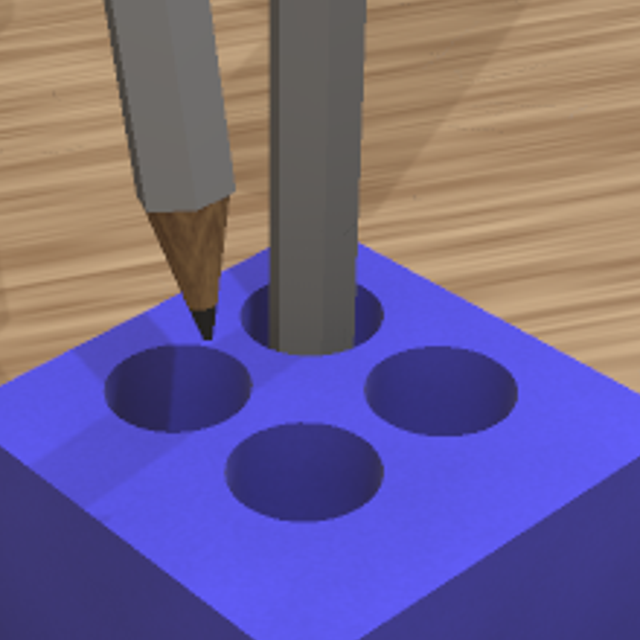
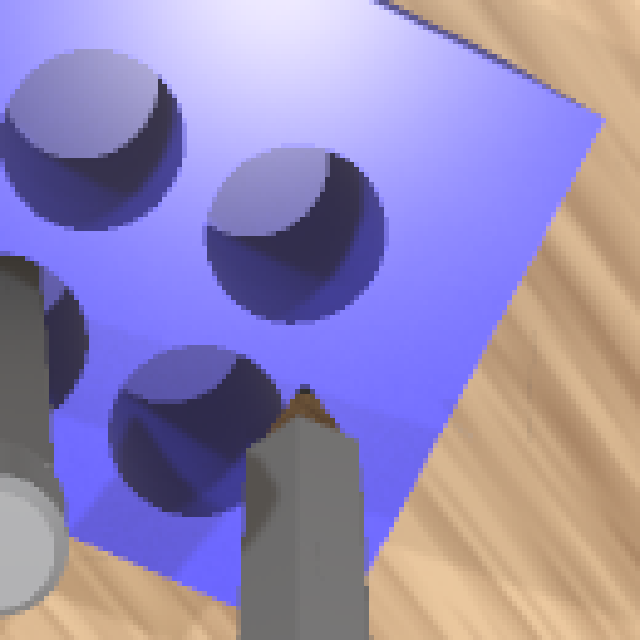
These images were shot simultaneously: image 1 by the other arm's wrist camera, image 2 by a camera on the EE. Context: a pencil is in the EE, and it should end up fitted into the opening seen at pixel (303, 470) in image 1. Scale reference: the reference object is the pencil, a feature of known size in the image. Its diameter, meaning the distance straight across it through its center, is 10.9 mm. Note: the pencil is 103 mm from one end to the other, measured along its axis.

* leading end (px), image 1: (207, 338)
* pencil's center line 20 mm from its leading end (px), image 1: (180, 159)
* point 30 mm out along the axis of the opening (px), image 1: (307, 235)
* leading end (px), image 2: (305, 390)
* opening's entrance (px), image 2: (296, 234)
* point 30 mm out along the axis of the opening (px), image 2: (339, 306)
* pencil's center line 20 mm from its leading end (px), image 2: (305, 493)
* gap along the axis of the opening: 14 mm
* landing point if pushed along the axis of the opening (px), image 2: (286, 351)
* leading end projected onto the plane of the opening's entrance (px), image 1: (211, 444)
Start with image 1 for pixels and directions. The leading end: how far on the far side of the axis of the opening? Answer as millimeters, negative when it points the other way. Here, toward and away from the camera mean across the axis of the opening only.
5
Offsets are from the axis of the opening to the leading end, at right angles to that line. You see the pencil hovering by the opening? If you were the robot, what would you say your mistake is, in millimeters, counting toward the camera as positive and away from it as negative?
-5 mm
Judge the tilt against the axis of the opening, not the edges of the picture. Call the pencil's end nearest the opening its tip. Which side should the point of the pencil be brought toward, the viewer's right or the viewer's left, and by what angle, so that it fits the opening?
The viewer's left, 7°
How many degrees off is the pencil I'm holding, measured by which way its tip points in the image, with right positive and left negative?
7°
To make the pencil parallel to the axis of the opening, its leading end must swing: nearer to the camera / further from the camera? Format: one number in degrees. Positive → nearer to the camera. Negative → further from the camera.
-10
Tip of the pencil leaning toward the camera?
Yes
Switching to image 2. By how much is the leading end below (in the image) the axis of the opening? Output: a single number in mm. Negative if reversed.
12
